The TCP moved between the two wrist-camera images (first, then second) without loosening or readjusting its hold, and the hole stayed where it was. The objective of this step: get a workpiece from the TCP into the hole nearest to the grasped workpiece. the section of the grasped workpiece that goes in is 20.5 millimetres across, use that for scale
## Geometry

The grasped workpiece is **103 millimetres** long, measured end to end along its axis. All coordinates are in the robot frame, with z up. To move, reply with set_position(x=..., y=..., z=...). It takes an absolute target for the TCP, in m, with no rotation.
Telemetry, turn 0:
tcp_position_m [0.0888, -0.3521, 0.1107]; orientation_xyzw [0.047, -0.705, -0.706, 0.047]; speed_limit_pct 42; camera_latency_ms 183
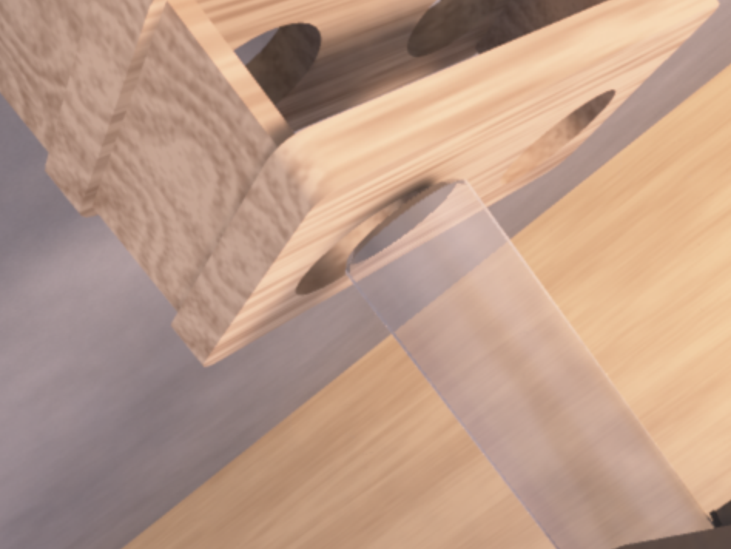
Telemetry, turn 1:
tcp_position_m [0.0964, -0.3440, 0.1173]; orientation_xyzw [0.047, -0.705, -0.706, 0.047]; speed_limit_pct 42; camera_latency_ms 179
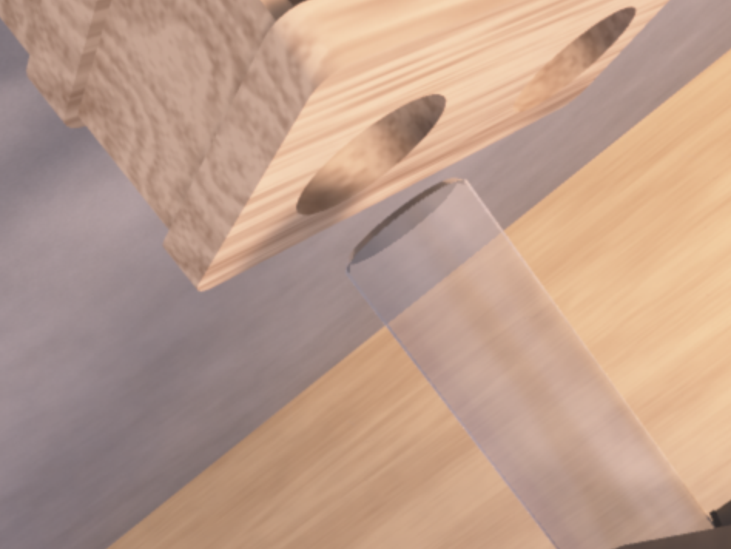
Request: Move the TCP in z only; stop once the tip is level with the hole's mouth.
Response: set_position(x=0.0964, y=-0.3440, z=0.1086)

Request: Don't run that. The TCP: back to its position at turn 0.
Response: set_position(x=0.0888, y=-0.3521, z=0.1107)
